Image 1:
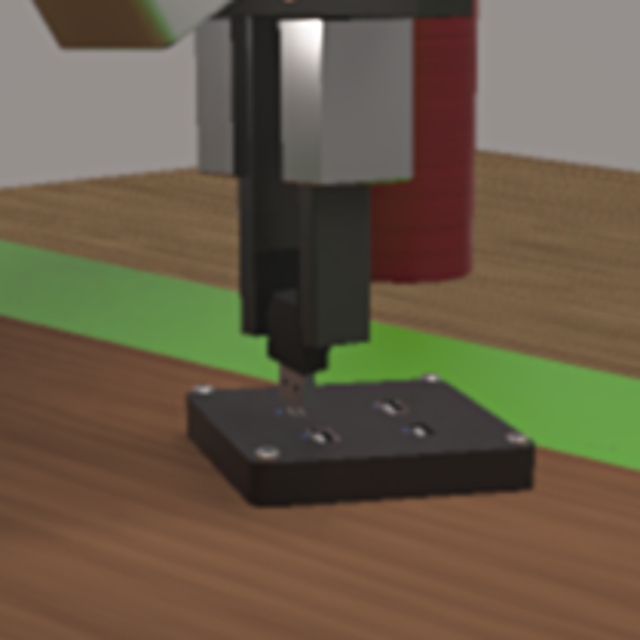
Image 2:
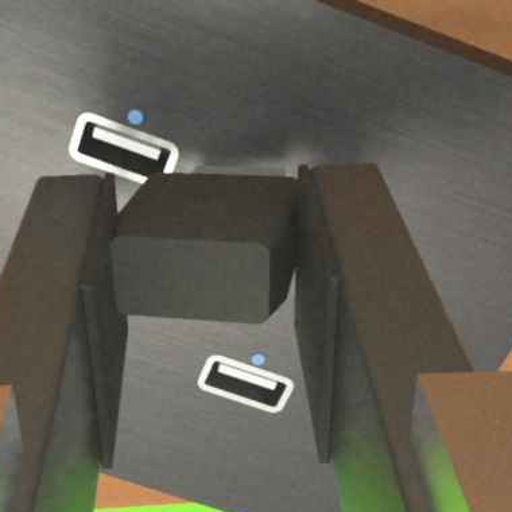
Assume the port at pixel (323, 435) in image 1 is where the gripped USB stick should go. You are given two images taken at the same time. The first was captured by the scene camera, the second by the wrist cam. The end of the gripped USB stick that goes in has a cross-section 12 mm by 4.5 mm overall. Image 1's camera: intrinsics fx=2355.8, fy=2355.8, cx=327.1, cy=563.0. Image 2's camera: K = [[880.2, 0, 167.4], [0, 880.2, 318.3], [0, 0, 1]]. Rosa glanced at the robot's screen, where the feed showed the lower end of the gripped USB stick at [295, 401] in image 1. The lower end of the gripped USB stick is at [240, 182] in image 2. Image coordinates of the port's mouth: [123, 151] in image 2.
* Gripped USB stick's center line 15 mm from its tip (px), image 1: [297, 354]
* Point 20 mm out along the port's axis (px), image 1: [323, 368]
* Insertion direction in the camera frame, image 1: [-0.01, 0.96, 0.29]
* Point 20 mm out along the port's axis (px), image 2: [104, 209]
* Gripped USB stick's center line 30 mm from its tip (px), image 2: [193, 272]
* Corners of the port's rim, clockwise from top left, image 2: [85, 119], [172, 150], [160, 182], [75, 152]
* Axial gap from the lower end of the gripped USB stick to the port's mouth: 6.7 mm
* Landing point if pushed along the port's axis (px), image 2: [240, 164]
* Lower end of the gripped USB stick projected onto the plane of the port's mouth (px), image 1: [295, 423]
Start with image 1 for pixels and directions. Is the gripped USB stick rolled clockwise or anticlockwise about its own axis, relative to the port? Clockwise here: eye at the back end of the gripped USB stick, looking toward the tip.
Anticlockwise
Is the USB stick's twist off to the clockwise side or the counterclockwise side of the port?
counterclockwise
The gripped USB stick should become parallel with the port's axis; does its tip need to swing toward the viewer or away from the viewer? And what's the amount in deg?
Toward, 10°
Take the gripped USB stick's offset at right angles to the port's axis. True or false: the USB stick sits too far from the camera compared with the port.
True
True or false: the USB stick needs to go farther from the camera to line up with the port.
False
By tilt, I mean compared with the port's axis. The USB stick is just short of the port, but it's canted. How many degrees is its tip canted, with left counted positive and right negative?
+2°
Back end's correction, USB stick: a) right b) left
b
